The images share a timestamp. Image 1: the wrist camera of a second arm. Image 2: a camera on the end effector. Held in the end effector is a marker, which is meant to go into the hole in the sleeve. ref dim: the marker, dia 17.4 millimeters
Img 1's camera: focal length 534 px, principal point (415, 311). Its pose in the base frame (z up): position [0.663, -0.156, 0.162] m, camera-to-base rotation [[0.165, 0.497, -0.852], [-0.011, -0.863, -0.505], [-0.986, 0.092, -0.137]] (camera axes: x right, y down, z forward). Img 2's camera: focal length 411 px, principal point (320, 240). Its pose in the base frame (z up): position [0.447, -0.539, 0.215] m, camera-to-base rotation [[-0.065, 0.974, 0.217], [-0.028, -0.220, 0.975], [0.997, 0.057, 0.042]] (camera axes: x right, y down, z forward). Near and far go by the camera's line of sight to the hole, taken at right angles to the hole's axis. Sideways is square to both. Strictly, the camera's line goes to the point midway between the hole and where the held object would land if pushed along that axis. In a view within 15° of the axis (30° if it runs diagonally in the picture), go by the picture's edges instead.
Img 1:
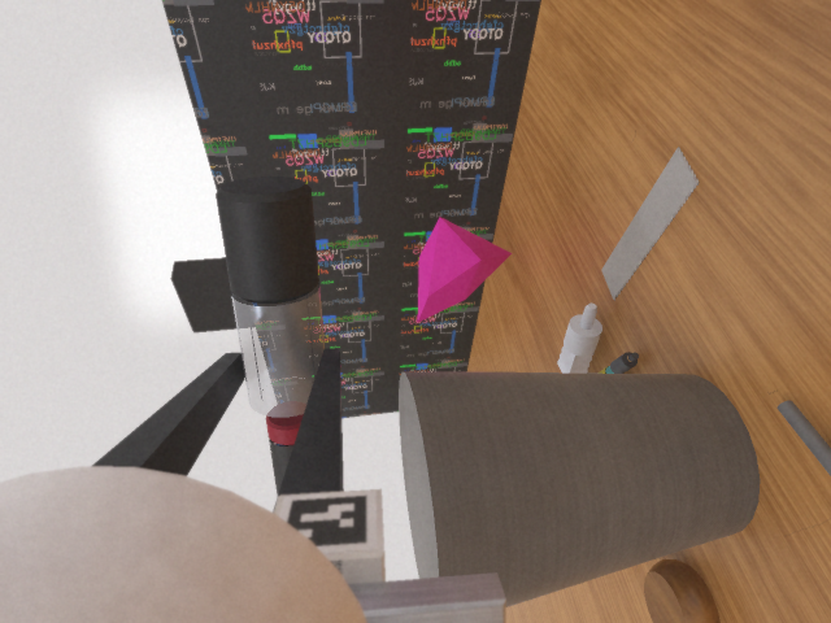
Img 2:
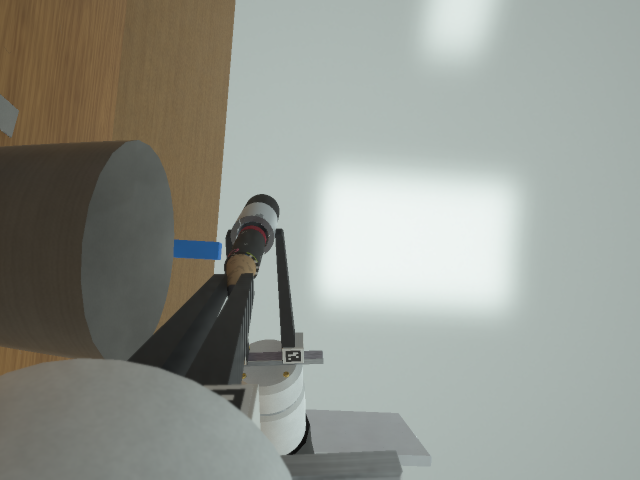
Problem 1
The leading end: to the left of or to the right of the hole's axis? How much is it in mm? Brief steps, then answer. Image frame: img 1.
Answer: Leading end at (289, 413), hole at (289, 393)
Gap along the axis ≈ 9.8 mm
Pushed straight in, it lands at (286, 391)
Its miss has a component of 2.1 px to the left
Scale that way ≈ 2.85 px/mm
Offset = 2.1 / 2.85 = 0.7 mm
Answer: 0.7 mm left
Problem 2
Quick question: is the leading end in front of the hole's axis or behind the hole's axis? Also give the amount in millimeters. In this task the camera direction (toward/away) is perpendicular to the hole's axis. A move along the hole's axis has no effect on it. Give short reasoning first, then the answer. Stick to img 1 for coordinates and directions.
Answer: Img 1: leading end at (289, 413), hole at (289, 393)
Img 2: leading end at (252, 238), hole at (252, 236)
Let g be the gap along the axis, d the offset away from img 1's camera, and s the offset to the right in img 1
s ≈ -0.7 mm
In img 1 it looks 7.1 mm out along the axis: 0.83 g - 0.55 d = 7.1
In img 2 it looks 1.1 mm out along the axis: 0.31 g - 0.93 d + 0.2 s = 1.1
Solving: g = 9.8 mm, d = 1.9 mm
Answer: 1.9 mm behind
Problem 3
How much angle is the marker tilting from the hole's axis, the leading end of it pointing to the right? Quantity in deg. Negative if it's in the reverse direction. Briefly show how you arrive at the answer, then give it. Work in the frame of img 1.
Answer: Leading end at (289, 413)
10 mm back along its center line: (292, 434)
If it were straight, that would be at (292, 434)
The difference has a component of 0.0 px to the left
At about 2.72 px/mm, that's 0.0 / 2.72 = 0.0 mm
Its back end leans asin(0.0 / 10) = 0° that way
Answer: 0
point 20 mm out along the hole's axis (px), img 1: (294, 437)
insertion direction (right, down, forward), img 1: [0.00, -0.90, -0.44]
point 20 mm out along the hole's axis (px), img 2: (248, 246)
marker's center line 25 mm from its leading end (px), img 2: (247, 251)
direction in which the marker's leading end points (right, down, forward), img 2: [-0.05, -0.29, 0.95]
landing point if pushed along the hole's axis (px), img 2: (254, 234)
